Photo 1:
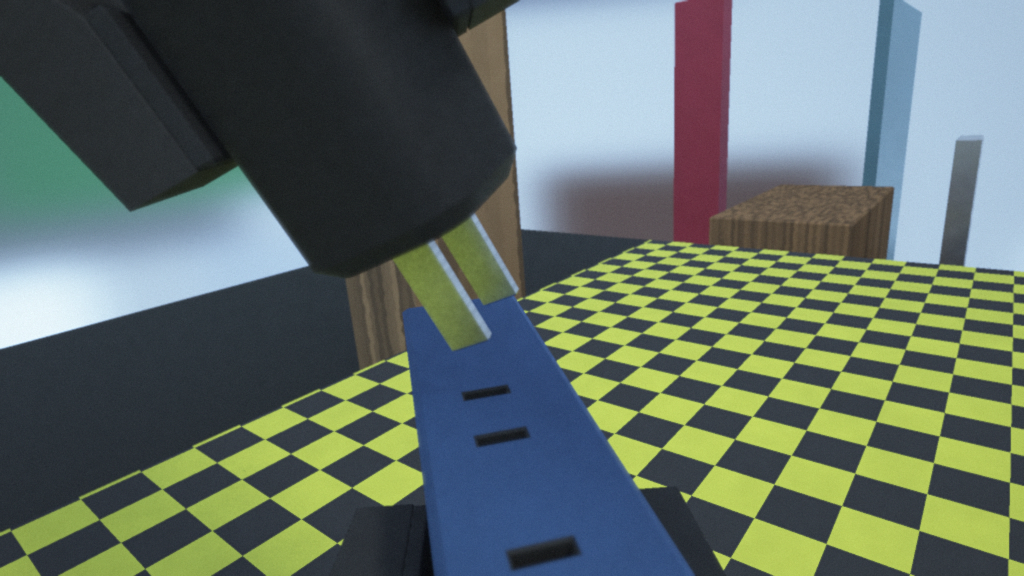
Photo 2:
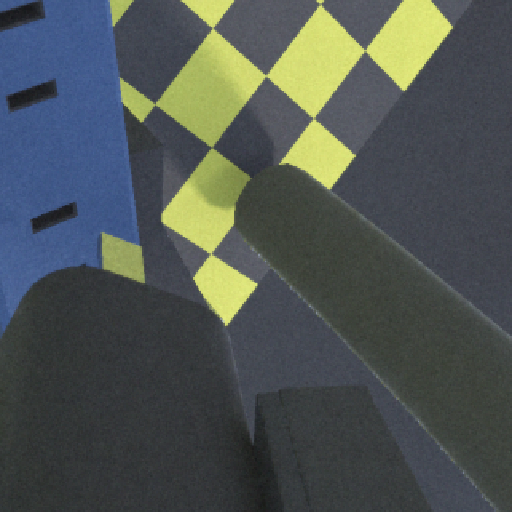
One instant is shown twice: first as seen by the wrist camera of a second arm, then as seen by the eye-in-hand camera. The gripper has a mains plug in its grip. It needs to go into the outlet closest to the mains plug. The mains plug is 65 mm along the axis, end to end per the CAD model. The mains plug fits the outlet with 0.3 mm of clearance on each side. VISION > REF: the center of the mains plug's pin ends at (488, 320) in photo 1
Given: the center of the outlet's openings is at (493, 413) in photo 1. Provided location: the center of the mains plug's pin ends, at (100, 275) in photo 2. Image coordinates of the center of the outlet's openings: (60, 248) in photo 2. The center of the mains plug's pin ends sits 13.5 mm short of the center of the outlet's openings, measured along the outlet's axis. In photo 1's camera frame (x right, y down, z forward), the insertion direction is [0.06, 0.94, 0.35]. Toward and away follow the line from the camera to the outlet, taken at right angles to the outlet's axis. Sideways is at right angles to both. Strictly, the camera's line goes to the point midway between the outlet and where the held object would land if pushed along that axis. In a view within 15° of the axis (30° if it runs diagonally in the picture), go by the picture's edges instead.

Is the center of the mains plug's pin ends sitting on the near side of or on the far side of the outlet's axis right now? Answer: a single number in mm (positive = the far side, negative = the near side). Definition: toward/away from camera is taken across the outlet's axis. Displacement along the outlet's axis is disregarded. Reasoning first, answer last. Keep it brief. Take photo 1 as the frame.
Photo 1: tip at (488, 320), outlet at (493, 413)
Photo 2: tip at (100, 275), outlet at (60, 248)
Let g be the gap along the axis, d the offset away from photo 1's camera, and s the offset to the right in photo 1
s ≈ 0.4 mm
In photo 1 it looks 13.6 mm out along the axis: 0.85 g + 0.53 d = 13.6
In photo 2 it looks 6.6 mm out along the axis: 0.68 g - 0.65 d + 0.35 s = 6.6
Solving: g = 13.4 mm, d = 4.1 mm
Final answer: 4.1

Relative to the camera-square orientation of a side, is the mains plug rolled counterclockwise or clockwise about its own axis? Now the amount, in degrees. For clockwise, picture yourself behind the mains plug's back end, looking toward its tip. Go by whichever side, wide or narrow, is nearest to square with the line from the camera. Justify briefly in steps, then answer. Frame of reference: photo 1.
Across its tip, its midline runs from (471, 326) to (505, 314)
Square to the camera, that would run from (470, 331) to (506, 309)
So it's rolled about 35° clockwise
Final answer: 35° clockwise

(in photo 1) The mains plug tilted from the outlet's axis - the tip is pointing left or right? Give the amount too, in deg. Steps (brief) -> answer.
Tip at (488, 320)
30 mm back along its center line: (377, 140)
If it were straight, that would be at (470, 112)
The difference has a component of 96.1 px left
At about 7.56 px/mm, that's 96.1 / 7.56 = 12.7 mm
Its back end leans asin(12.7 / 30) = 25° that way, so its tip points right
Final answer: 25° right

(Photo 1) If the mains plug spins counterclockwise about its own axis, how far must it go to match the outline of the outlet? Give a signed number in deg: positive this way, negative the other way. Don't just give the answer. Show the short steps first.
Across its tip, its midline runs from (471, 326) to (505, 314)
Matched to the outlet, that would run from (470, 331) to (506, 309)
So it's rolled about 33° clockwise
Final answer: 33

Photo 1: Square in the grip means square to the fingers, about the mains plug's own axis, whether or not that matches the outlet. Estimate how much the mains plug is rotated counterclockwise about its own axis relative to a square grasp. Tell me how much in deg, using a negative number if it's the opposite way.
-27

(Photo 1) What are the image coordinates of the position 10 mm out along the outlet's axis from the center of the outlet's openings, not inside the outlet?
(488, 353)

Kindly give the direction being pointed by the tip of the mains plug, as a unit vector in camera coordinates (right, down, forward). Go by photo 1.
[0.48, 0.82, 0.31]

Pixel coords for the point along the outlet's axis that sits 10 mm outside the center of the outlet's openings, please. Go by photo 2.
(87, 285)

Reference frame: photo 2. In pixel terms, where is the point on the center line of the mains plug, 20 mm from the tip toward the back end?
(103, 371)

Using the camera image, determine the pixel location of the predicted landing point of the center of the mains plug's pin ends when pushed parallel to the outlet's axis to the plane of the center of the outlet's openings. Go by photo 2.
(62, 226)

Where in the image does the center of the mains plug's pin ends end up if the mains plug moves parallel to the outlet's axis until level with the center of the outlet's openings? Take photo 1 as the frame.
(495, 398)
